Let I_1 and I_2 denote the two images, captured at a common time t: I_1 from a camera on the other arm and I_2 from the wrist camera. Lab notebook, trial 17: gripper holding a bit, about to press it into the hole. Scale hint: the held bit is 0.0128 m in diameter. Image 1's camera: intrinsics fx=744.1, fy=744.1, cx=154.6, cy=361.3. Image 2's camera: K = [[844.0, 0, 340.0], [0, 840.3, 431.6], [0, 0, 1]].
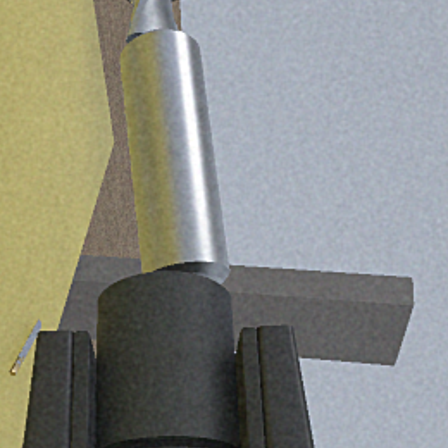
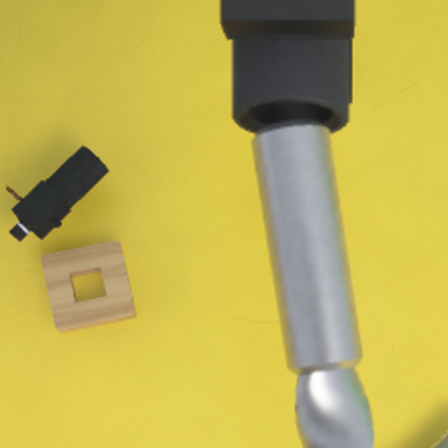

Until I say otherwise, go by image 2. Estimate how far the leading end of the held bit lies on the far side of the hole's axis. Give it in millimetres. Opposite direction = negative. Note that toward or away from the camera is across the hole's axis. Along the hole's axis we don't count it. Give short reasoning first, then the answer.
Image 2: leading end at (289, 129), hole at (291, 120)
Image 1: leading end at (187, 285), hole at (164, 302)
Let g be the gap along the axis, d the offset away from image 2's camera, and s the offset to the right in image 2
s ≈ -0.3 mm
In image 2 it looks 1.3 mm out along the axis: 0.94 g + 0.33 d = 1.3
In image 1 it looks 3.4 mm across the axis (right is positive): -1.0 d - 0.06 s = 3.4
Solving: g = 2.6 mm, d = -3.4 mm
Answer: -3.4
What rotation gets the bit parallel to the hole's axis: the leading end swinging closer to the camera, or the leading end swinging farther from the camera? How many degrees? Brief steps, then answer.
If it were straight, the bit would be seen about 71° from end-on
It's seen about 76° from end-on
Its rear end leans 76 - 71 = 5° farther from the camera, so its leading end points closer to the camera
Answer: 5 deg farther
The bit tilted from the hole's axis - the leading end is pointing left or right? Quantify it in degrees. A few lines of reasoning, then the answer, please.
Leading end at (289, 129)
50 mm back along its center line: (336, 434)
If it were straight, that would be at (289, 439)
The difference has a component of 47.8 px right
At about 6.11 px/mm, that's 47.8 / 6.11 = 7.8 mm
Its rear end leans asin(7.8 / 50) = 9° that way, so its leading end points left
Answer: 9 deg left
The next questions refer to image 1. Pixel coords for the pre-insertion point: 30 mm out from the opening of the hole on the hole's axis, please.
(160, 132)
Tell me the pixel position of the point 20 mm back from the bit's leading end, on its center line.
(172, 160)
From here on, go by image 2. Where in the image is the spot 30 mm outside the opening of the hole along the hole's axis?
(291, 302)
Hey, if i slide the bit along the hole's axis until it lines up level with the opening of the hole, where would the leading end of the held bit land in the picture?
(289, 113)
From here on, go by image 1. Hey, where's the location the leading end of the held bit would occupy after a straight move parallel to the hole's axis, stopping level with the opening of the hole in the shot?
(188, 301)
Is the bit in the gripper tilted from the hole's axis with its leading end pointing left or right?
right
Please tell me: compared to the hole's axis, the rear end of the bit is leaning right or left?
left
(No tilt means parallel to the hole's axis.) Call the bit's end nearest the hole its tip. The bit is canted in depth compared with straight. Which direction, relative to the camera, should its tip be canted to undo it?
Toward the camera
